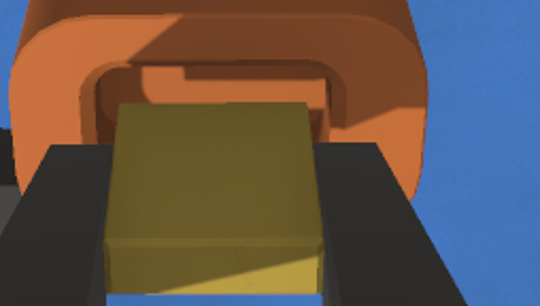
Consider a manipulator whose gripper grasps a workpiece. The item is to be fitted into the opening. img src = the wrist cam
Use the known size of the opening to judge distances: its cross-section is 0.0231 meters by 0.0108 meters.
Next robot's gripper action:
It's lined up and straight, so push it straight in.
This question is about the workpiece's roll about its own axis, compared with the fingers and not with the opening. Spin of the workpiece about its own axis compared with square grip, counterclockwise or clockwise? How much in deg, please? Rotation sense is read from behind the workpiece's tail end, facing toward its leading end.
0°
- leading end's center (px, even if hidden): x=213, y=125
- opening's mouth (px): x=213, y=122
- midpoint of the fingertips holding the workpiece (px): x=213, y=160
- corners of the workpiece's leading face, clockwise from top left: x=123, y=104, x=303, y=103, x=301, y=147, x=125, y=148
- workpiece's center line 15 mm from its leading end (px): x=213, y=210
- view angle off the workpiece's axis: 30°
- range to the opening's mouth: 13.6 cm
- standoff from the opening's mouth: 1 mm
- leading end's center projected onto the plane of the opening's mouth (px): x=213, y=122
